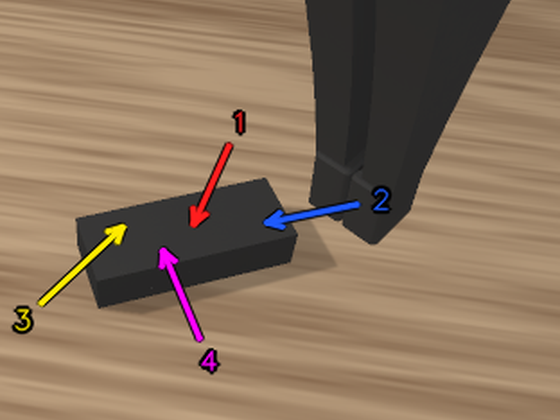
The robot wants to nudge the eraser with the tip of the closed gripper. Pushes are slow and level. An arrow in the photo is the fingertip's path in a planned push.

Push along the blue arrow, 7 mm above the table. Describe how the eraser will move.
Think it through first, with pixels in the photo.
The push goes from (357, 204) to (267, 222).
In the photo, it goes mostly left.
The center of mass is at (184, 240).
The push's line passes through the center of mass.
Pushing left, through the center of mass, slides it with almost no turn.
Answer: It slides along with almost no turn.
